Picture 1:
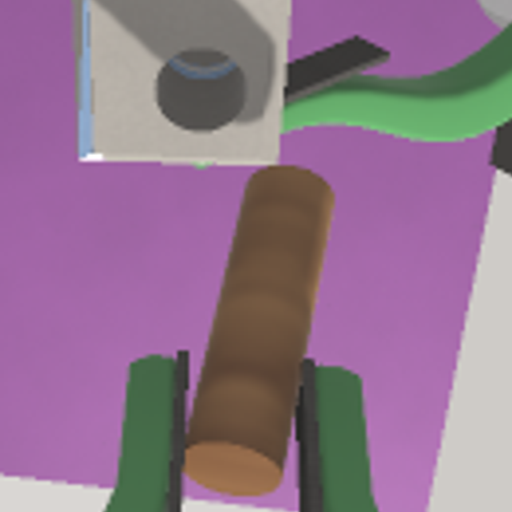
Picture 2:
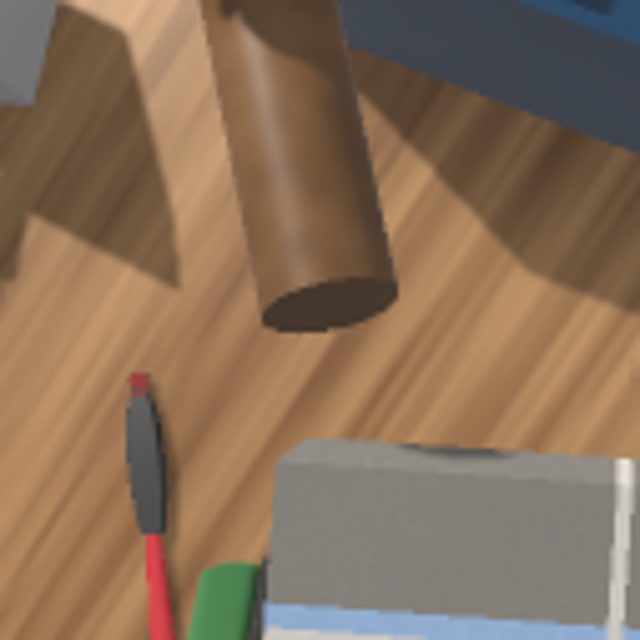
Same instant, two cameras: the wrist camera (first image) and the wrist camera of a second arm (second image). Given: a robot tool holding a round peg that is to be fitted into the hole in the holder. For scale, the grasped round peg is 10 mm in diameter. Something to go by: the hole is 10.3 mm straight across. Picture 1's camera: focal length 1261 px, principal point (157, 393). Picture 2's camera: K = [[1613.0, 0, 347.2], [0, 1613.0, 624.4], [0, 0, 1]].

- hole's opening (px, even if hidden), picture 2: (423, 454)
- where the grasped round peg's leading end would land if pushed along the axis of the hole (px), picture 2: (321, 433)
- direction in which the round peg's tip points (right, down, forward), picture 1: [0.22, -0.83, 0.52]
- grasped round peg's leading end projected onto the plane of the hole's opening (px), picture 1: (287, 152)
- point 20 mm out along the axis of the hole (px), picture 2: (441, 195)
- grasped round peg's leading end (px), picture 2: (330, 306)
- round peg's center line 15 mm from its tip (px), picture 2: (291, 112)
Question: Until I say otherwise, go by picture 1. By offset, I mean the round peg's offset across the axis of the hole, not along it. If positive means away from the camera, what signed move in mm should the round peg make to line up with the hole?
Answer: -8.0 mm
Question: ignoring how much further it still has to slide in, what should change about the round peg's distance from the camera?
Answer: make it closer
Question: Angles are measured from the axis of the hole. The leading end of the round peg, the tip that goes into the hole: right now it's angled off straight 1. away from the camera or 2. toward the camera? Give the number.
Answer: 2
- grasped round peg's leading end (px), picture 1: (289, 196)
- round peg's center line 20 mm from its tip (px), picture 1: (257, 343)
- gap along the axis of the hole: 9.0 mm
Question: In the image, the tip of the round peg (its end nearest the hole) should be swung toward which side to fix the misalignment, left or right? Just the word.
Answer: left
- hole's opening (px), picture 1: (200, 91)
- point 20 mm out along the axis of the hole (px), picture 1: (195, 190)
